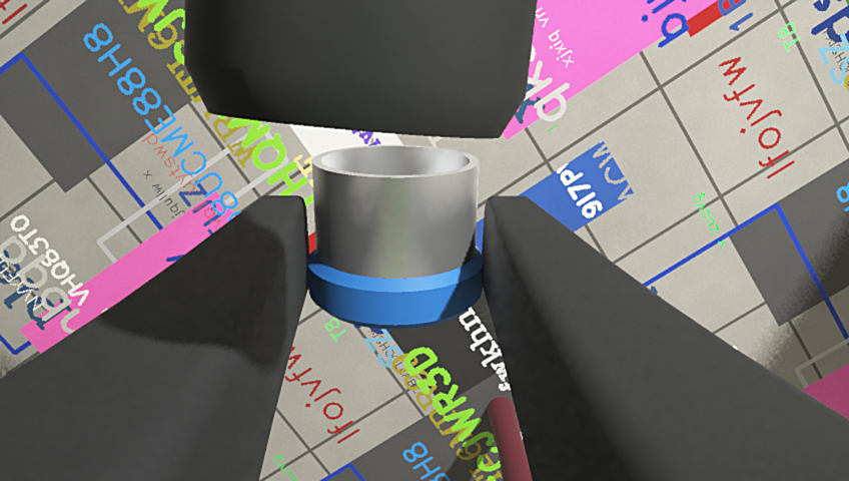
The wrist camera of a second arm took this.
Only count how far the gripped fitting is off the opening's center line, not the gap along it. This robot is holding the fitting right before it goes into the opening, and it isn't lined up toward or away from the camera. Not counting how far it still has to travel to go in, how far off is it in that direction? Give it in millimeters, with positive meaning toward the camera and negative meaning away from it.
+53 mm
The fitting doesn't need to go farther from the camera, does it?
Yes, it does.
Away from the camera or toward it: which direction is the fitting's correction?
Away from the camera.
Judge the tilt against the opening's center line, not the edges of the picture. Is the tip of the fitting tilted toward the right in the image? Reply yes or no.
no
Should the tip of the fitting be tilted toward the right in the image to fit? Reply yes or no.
yes
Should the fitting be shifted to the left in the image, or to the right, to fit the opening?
It should be shifted to the right.
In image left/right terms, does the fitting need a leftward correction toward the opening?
No
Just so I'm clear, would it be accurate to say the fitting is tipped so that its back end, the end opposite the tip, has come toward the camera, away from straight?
No
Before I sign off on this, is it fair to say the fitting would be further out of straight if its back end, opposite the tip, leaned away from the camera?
Yes
